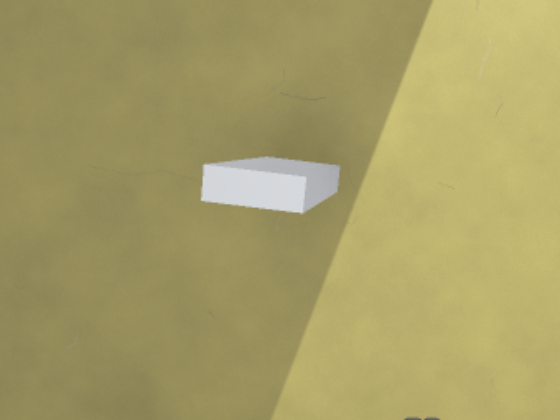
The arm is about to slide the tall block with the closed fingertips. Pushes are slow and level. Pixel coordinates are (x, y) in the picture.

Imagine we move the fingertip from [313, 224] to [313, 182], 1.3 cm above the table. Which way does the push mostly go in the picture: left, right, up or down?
up

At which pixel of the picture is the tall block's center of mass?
[281, 180]

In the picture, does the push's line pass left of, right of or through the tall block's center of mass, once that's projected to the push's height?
Right of it

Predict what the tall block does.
It slides, and turns counterclockwise by about 30° (seen from above).
